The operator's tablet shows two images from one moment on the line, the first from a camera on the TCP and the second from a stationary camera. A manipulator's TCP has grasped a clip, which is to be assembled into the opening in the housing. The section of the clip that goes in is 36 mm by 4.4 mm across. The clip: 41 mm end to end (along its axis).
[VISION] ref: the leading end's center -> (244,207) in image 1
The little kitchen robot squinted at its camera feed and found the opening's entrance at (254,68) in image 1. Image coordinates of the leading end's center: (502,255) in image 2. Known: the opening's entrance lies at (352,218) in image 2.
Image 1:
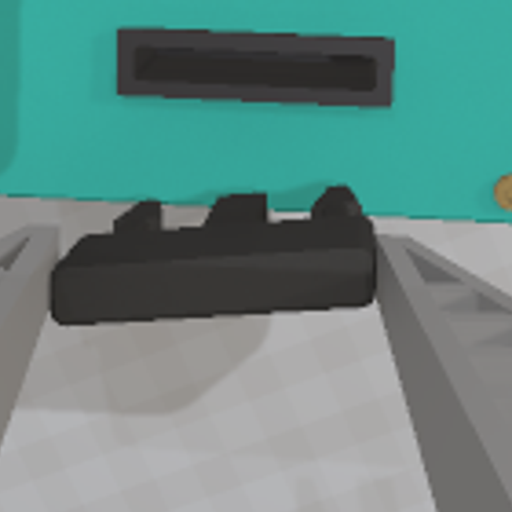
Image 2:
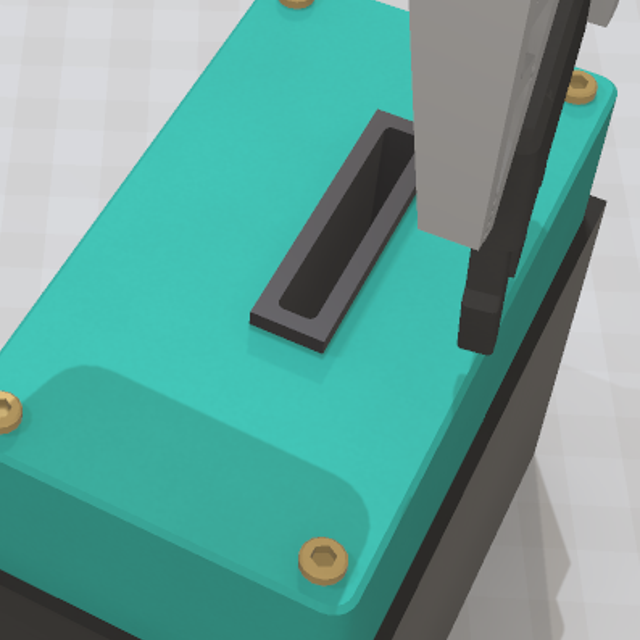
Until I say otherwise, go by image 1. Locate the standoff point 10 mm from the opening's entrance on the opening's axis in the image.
(249,80)
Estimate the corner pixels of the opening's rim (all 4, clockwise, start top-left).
(133,45), (378,56), (376,91), (132,80)
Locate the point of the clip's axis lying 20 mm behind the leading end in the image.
(228,242)
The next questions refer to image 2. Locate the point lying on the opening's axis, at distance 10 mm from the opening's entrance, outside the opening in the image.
(359,168)
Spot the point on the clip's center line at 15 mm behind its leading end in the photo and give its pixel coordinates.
(515,177)
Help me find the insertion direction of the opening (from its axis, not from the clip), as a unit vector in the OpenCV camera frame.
[0.05, 0.68, 0.73]
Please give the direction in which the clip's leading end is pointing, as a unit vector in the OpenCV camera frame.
[0.09, 0.67, 0.73]
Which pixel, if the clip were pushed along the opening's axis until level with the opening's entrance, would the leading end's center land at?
(497,277)
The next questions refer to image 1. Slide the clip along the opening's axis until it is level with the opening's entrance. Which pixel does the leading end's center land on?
(246,199)
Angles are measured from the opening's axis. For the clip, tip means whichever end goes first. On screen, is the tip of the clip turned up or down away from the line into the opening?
down
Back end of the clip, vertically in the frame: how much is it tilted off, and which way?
2.1°, up
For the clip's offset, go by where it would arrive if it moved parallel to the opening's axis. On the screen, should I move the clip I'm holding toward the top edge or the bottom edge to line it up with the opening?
top
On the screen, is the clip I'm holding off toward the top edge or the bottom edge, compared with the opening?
bottom
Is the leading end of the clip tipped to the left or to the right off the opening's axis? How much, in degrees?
1.8° right
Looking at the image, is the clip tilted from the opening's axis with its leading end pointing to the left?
no
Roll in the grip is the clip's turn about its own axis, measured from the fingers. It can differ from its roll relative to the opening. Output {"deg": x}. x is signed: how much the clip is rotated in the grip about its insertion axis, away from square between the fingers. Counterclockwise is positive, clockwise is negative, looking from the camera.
{"deg": 7.9}
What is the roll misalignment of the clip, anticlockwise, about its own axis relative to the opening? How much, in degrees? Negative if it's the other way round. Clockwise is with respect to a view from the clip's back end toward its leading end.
8.1
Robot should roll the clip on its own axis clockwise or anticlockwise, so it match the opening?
clockwise
